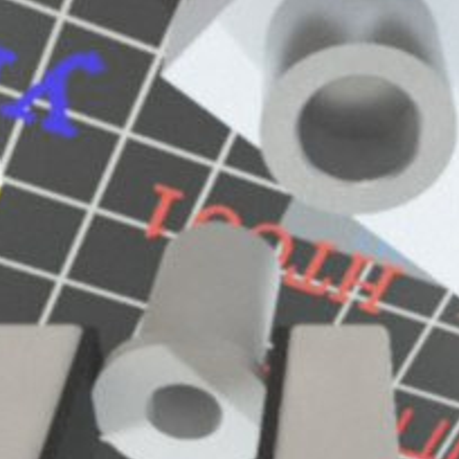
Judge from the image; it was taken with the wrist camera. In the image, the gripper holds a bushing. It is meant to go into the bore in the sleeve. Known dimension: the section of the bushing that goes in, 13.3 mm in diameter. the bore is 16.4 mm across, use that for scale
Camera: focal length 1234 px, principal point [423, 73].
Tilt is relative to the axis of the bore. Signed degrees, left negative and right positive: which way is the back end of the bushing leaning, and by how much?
-6.6°
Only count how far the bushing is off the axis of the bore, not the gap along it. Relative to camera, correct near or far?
Near
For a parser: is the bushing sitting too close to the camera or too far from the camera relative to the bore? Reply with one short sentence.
It is too far from the camera.
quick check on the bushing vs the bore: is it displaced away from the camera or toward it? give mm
away from the camera, 1.2 mm
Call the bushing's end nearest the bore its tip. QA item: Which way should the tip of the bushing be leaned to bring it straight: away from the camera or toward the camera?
The tip should be leaned 3.2° away from the camera.
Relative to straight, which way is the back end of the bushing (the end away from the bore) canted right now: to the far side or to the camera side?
Far side
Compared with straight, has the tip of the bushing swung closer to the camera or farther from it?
closer
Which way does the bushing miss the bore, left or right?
left
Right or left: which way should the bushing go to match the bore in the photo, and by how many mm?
Right, 16.6 mm
